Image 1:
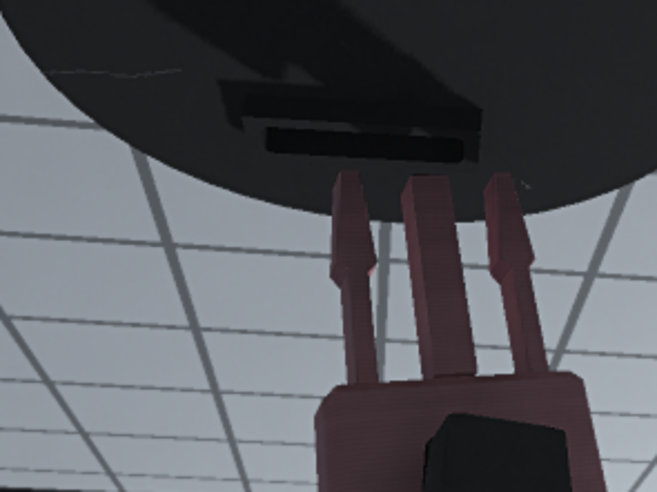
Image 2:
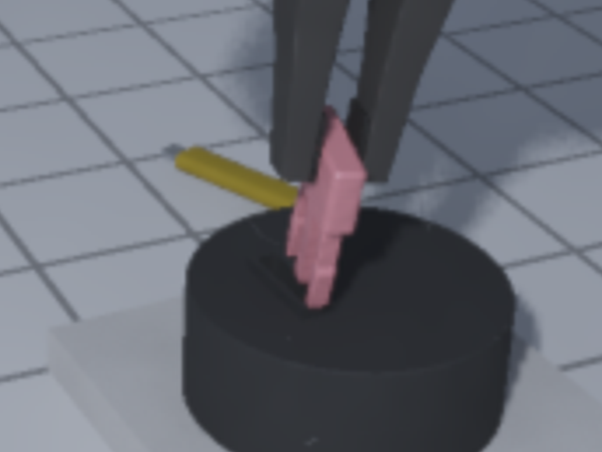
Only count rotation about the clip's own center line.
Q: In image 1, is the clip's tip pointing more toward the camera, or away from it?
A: away
